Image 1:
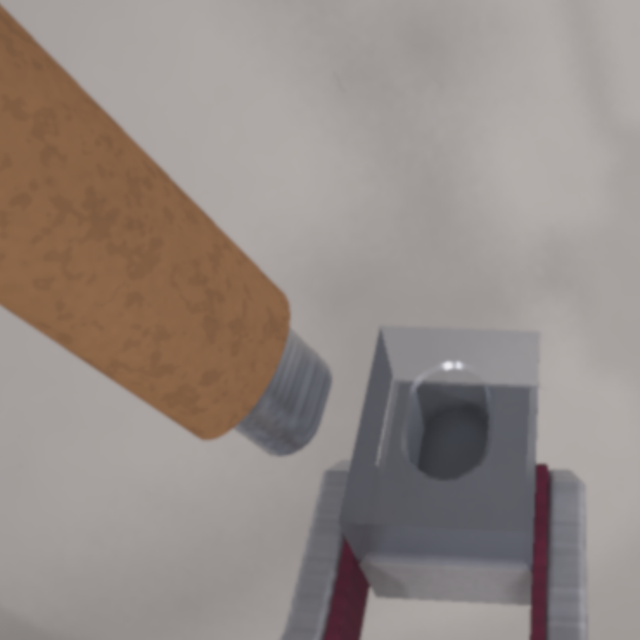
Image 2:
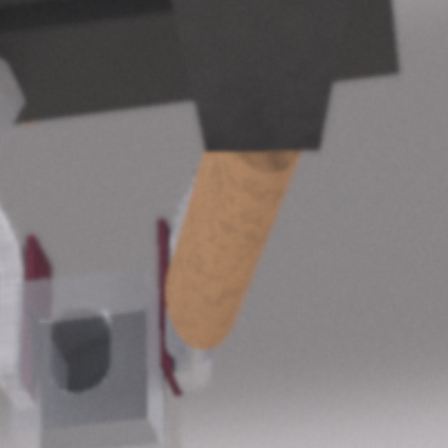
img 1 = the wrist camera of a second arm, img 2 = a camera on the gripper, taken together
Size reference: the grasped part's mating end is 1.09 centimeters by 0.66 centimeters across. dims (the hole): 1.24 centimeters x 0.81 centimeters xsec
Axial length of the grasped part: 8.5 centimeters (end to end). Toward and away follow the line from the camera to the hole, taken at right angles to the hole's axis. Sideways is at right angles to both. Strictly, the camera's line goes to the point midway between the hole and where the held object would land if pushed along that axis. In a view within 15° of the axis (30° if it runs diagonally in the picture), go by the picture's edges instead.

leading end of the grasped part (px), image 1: (299, 407)
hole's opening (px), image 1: (448, 417)
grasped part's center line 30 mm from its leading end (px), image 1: (59, 205)
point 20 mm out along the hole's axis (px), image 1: (429, 295)
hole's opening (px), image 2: (79, 348)
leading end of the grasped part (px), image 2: (190, 328)
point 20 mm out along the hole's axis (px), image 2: (38, 274)
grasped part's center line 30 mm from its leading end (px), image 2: (233, 202)
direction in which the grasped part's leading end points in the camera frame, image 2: [-0.21, 0.53, 0.82]
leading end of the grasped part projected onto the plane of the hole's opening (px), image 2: (191, 333)
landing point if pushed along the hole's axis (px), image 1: (302, 413)
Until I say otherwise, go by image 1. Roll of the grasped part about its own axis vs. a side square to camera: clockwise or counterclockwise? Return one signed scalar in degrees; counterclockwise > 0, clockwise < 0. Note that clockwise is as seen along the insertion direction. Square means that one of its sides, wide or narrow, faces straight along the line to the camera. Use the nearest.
35
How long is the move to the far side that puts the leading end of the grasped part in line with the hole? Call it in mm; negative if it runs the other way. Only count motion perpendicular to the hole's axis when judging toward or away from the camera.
-6.1
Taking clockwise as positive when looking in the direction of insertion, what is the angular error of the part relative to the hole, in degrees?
3°
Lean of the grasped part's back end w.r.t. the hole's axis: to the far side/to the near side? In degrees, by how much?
far side, 8 deg
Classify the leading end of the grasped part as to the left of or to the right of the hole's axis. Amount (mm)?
left, 13.6 mm
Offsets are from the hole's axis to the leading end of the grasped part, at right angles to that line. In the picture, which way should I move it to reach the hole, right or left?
right
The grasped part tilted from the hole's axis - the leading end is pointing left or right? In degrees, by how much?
right, 18 deg
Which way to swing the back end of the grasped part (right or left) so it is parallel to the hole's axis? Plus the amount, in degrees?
right, 18 deg
